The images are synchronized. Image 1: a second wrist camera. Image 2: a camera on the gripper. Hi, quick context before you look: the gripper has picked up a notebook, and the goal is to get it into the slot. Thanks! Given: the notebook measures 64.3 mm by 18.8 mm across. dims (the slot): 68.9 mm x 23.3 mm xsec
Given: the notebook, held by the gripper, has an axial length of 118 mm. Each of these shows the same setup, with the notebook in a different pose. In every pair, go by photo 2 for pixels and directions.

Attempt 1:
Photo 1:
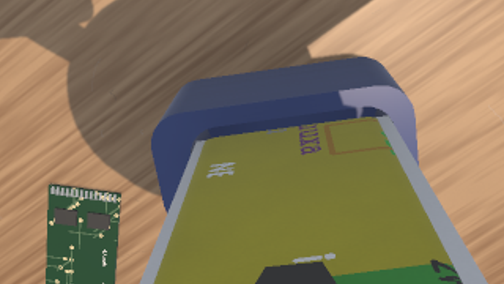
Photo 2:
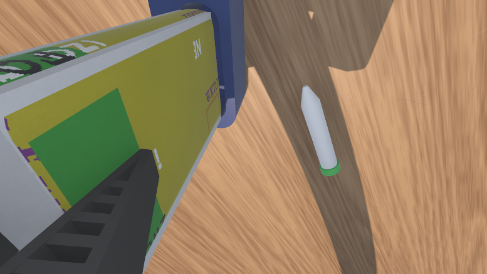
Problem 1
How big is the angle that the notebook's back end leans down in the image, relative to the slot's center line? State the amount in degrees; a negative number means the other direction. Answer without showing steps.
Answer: 0
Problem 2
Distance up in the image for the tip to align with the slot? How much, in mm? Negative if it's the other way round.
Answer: 0.1
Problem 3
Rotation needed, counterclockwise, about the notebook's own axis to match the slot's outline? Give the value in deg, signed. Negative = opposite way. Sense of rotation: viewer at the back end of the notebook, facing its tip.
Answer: 0
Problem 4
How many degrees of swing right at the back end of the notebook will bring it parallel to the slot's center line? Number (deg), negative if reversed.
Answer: 0
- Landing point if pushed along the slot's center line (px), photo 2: [204, 69]

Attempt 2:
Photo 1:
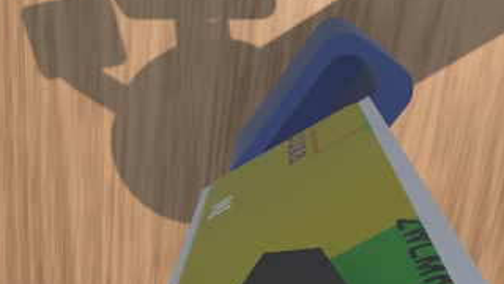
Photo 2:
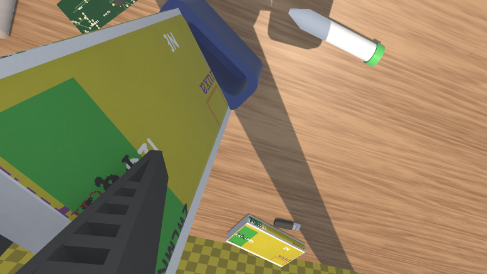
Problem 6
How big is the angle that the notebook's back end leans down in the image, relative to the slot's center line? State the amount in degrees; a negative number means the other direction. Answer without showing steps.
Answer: 0
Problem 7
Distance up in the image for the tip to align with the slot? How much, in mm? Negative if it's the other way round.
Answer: -8.5
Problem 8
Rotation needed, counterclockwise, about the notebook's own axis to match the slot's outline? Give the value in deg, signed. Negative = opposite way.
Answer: 24
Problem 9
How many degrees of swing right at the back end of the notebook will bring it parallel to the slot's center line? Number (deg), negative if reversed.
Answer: -3
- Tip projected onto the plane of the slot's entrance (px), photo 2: [216, 49]

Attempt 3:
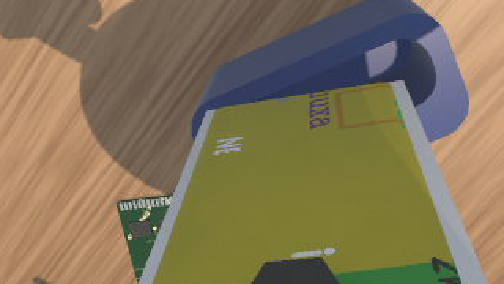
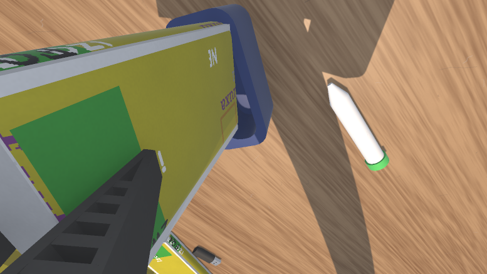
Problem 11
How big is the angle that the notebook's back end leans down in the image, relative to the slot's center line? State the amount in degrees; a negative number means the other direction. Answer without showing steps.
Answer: -2
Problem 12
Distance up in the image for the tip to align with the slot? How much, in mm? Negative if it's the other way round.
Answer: -9.3
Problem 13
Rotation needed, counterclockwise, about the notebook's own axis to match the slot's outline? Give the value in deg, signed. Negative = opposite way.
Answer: 14
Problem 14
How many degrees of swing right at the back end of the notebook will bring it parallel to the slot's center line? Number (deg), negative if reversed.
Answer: 4
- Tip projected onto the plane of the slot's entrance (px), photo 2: [222, 79]
